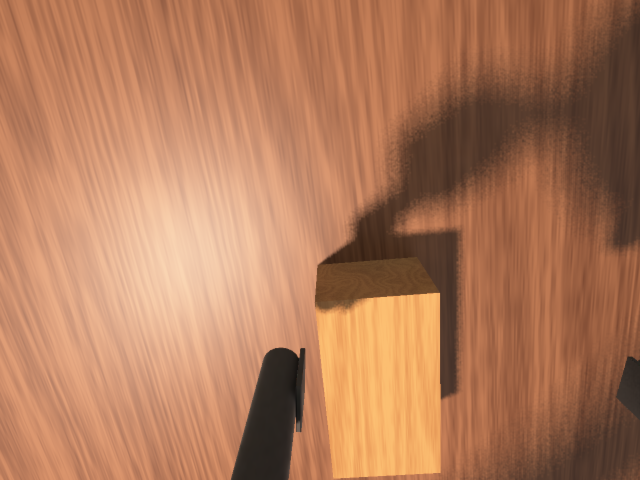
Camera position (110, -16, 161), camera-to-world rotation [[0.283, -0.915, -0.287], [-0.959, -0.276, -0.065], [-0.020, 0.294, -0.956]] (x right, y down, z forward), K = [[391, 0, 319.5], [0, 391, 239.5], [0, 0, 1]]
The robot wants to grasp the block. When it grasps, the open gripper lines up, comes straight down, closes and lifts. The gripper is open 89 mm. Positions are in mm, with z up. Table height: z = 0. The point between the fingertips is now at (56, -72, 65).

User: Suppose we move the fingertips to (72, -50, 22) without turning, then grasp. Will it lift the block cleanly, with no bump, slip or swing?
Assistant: No.

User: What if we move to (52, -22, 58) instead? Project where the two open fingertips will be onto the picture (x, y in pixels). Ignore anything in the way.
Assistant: (143, 321) and (443, 328)

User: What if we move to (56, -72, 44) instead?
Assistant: (308, 330) and (576, 337)

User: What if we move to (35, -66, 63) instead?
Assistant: (268, 413) and (564, 421)

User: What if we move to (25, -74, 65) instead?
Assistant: (284, 451) and (574, 459)

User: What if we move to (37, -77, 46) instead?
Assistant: (307, 381) and (566, 388)

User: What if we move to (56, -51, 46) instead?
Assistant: (248, 317) and (521, 323)

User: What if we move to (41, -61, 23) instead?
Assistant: (274, 325) and (500, 330)
